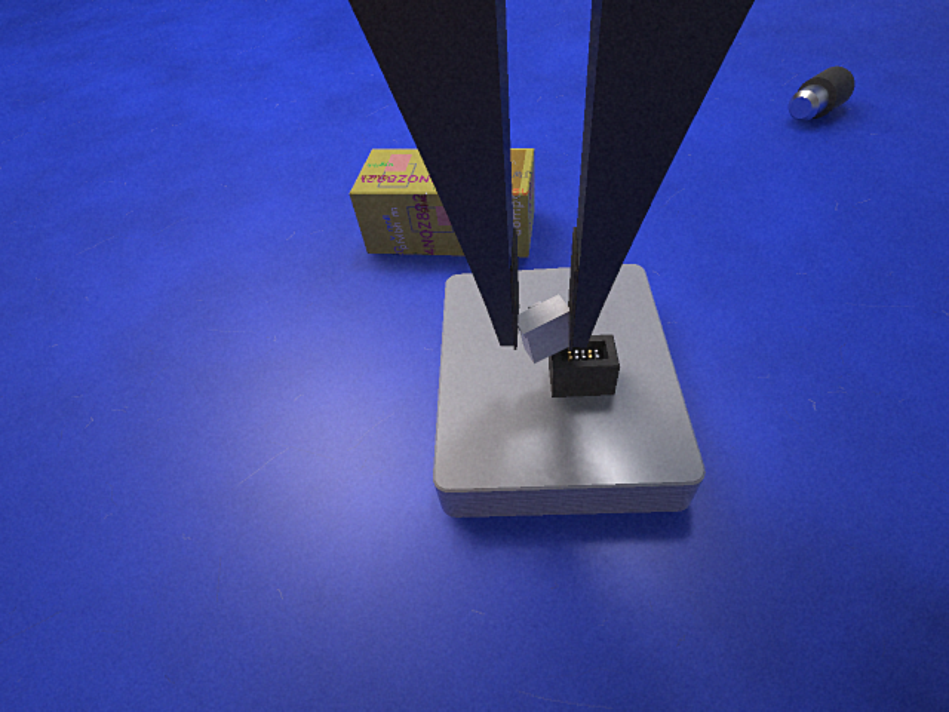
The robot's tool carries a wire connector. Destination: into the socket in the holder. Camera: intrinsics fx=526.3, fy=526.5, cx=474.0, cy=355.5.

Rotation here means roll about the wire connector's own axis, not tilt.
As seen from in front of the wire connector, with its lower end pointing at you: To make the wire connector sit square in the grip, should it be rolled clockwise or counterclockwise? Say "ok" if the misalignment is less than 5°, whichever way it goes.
counterclockwise
